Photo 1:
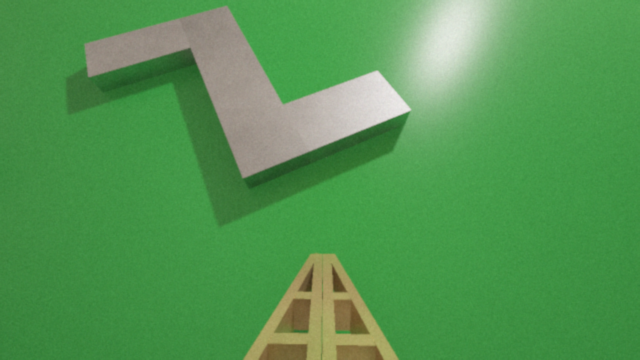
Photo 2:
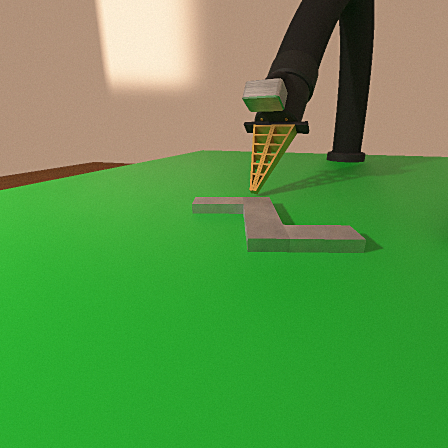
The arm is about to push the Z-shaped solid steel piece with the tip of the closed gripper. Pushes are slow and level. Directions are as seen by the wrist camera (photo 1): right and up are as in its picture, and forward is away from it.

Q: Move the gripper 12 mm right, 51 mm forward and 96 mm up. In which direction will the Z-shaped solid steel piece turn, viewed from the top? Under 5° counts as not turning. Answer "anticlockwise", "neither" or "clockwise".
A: anticlockwise

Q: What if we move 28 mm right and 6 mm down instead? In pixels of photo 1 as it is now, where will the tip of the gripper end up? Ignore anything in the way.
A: (402, 281)

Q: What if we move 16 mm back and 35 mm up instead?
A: (323, 163)

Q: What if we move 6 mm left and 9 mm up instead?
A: (305, 238)

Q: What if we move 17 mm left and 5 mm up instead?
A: (274, 249)
